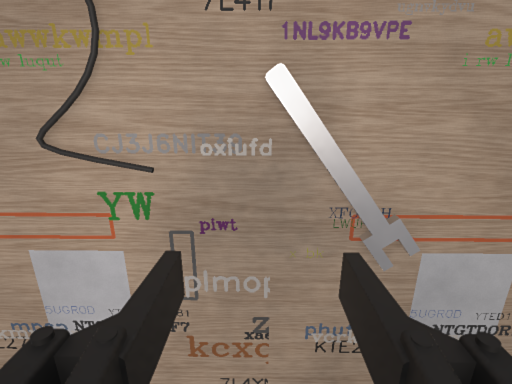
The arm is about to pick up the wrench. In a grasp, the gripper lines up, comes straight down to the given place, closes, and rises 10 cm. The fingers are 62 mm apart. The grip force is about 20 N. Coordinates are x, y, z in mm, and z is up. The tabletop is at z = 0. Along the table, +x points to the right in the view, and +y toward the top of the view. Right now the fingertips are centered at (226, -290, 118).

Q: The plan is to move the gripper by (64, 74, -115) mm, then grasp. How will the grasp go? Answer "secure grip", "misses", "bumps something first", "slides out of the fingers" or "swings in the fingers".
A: bumps something first

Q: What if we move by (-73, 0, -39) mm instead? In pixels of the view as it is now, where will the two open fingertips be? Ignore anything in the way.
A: (64, 230) and (181, 231)

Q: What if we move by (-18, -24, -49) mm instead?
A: (177, 260) and (283, 262)
